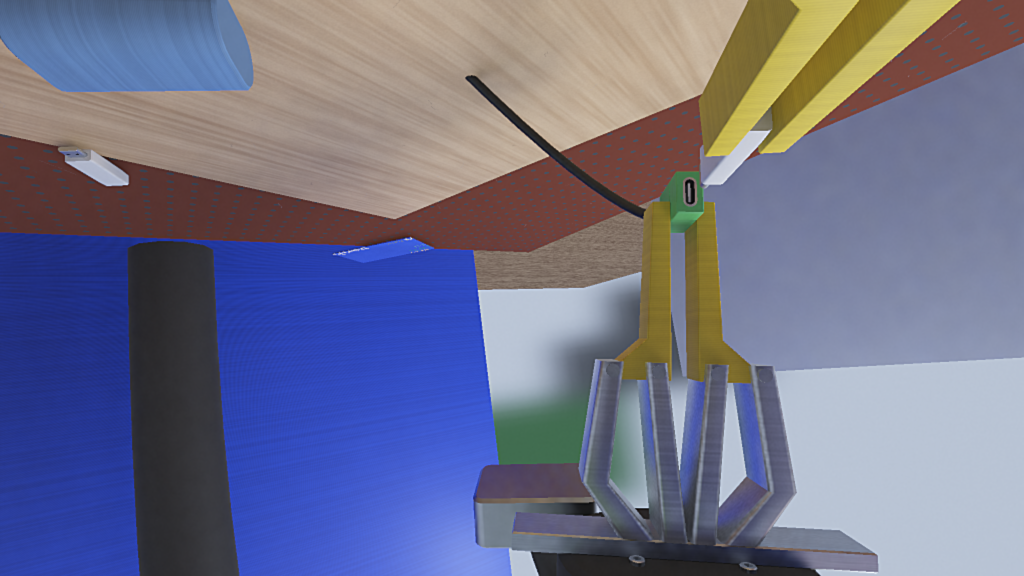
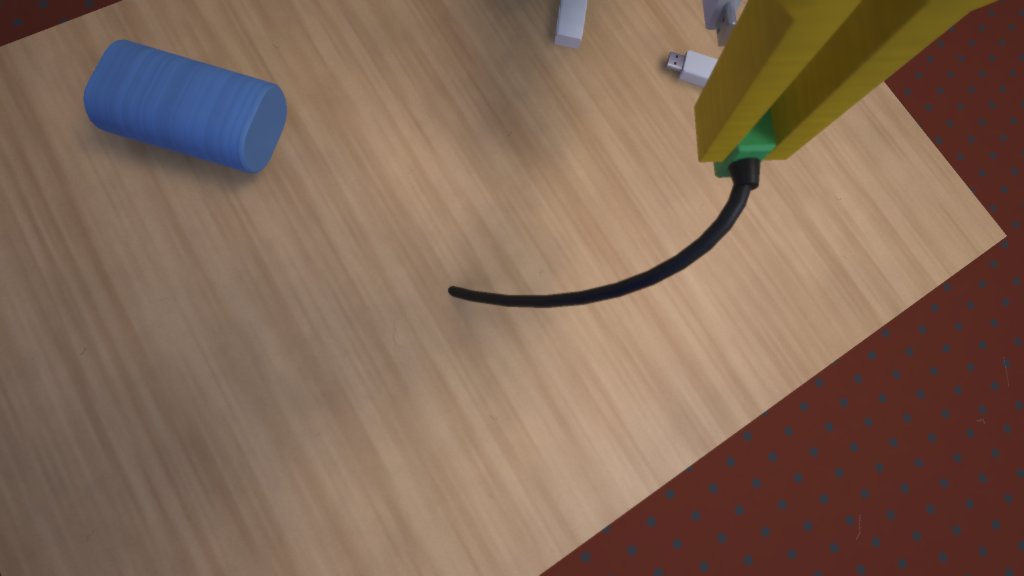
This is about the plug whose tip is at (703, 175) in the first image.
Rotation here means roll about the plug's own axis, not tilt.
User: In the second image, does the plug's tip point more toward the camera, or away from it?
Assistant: Toward

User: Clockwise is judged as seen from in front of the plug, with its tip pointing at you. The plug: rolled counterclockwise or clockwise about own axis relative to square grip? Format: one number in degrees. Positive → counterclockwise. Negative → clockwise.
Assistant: 3.3
